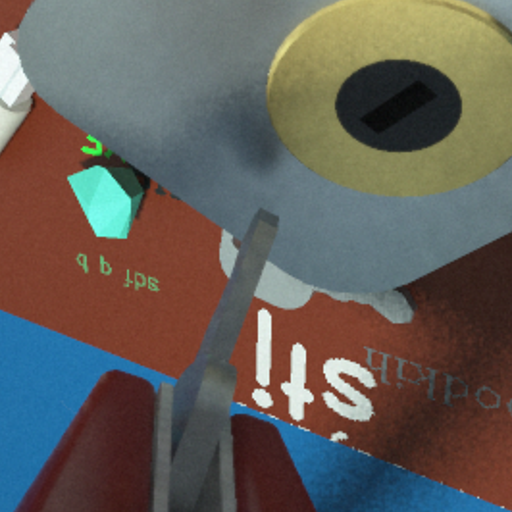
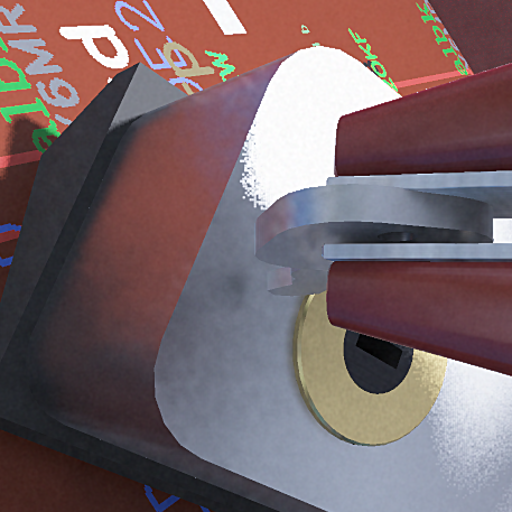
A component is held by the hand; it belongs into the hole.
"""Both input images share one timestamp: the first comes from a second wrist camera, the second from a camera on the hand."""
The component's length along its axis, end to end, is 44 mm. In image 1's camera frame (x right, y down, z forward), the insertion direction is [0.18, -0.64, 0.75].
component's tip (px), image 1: (266, 215)
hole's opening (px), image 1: (397, 107)
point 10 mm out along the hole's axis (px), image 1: (397, 168)
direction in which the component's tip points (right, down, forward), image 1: [0.37, -0.77, 0.52]
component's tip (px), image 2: (283, 286)
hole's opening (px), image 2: (379, 348)
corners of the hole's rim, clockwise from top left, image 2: (362, 326), (402, 350), (396, 369), (355, 345)
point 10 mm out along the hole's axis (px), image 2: (422, 349)
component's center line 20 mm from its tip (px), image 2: (331, 258)
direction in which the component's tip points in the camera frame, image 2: [-0.35, 0.12, 0.93]
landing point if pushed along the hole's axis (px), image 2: (269, 287)
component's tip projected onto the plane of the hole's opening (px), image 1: (269, 194)
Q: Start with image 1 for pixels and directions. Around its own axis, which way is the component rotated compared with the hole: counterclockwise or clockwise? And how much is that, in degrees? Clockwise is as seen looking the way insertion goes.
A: 21 degrees counterclockwise
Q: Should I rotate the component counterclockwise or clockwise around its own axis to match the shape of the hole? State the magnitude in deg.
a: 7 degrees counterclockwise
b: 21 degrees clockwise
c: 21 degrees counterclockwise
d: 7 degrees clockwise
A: b
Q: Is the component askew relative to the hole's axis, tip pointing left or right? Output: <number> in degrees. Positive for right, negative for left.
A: 12
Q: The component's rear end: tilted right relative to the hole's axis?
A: no
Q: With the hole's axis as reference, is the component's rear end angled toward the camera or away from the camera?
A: away
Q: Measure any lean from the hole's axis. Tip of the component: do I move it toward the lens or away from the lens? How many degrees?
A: Away from the lens, 14°
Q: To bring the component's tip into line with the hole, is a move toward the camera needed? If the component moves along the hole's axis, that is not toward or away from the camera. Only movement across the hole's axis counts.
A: yes
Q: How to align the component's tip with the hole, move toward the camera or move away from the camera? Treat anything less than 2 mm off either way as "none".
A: toward
